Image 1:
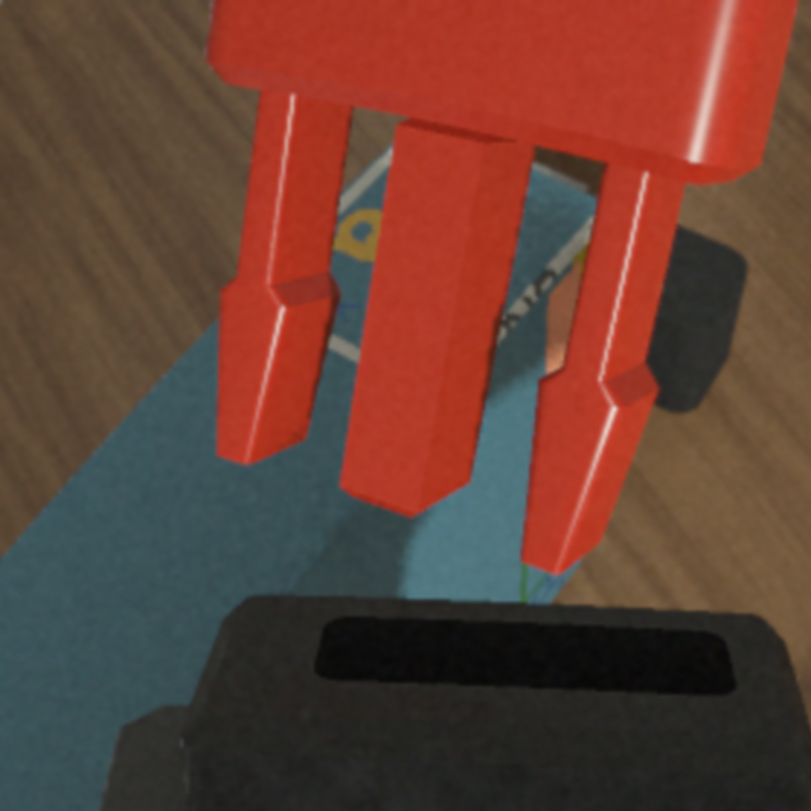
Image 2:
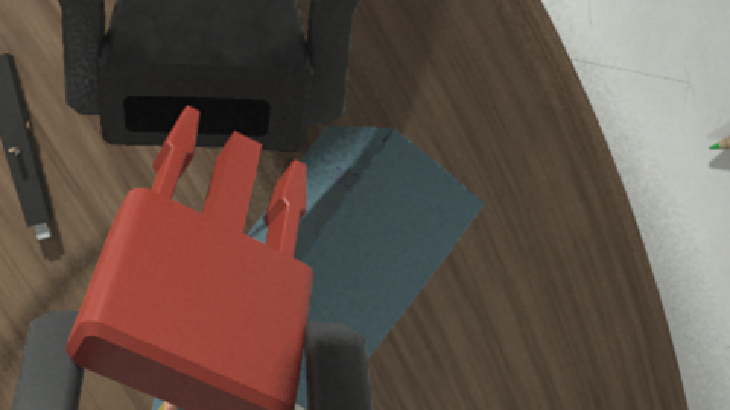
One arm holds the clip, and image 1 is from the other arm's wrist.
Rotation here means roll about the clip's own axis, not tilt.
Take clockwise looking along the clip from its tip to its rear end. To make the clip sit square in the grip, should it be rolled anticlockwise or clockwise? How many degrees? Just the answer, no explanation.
clockwise, 23°
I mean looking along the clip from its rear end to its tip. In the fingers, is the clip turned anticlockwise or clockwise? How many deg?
clockwise, 23°
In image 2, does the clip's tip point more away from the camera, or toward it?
away
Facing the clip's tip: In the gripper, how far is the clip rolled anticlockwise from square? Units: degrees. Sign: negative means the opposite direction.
23
